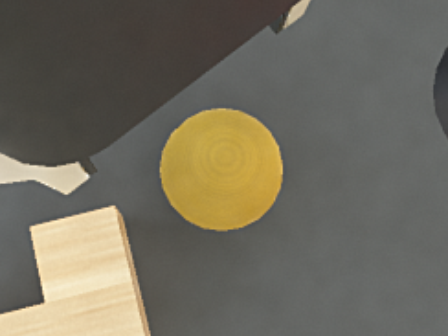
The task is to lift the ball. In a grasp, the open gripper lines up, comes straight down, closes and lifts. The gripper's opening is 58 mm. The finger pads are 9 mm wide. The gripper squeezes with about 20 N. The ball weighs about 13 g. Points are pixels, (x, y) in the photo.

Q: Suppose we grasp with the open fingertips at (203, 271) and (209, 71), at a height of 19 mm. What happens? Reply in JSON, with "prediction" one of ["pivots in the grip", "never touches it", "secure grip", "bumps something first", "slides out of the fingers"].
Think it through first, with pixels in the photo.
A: Way in: clear.
The fingers overlap it by 16 mm from their tips.
Width at the pads: 34 mm
Once gripped, the pads press on it about 10° from head-on.
Weight: about 13 g
Center of mass: (221, 169), 4 mm horizontally from the middle of where it's gripped
The pads can hold that.
Answer: {"prediction": "secure grip"}
